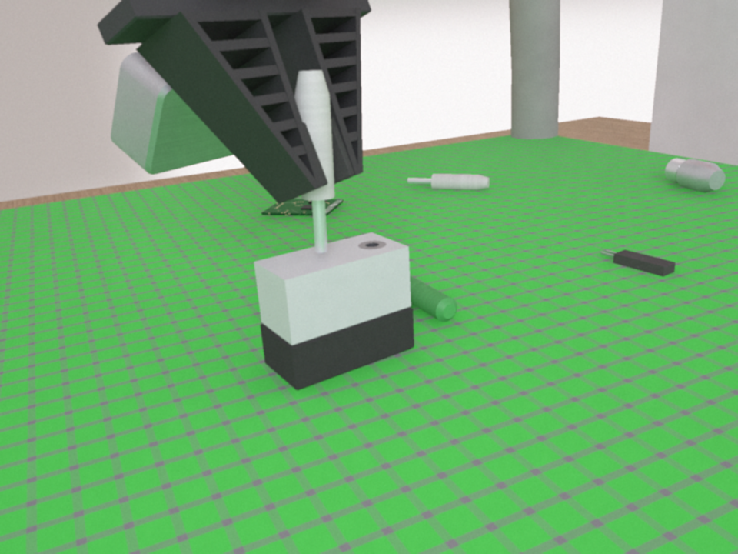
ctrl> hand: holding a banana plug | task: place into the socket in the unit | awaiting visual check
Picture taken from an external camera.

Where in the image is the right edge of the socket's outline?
(379, 244)

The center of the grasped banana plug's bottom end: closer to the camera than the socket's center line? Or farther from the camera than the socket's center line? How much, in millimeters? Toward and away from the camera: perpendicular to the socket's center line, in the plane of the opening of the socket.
Closer, 8 mm

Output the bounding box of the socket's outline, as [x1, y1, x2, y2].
[365, 242, 379, 247]

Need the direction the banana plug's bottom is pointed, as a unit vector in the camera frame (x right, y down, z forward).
[0.04, 0.94, 0.33]

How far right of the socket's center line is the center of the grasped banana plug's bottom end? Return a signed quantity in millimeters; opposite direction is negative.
-17

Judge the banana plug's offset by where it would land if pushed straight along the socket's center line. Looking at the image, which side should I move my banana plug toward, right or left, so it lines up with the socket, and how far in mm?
Right, 17 mm

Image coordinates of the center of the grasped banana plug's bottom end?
(321, 252)

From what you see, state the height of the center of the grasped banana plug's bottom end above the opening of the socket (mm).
1 mm

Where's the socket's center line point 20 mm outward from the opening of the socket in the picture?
(368, 185)

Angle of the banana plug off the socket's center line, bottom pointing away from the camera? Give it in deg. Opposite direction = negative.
-2

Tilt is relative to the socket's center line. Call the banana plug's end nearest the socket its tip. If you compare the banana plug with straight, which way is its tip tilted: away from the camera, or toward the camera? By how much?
Toward the camera, 2 degrees

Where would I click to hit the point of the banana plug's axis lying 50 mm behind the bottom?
(311, 89)

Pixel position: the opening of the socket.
(372, 245)

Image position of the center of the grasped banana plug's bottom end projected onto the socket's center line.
(372, 241)
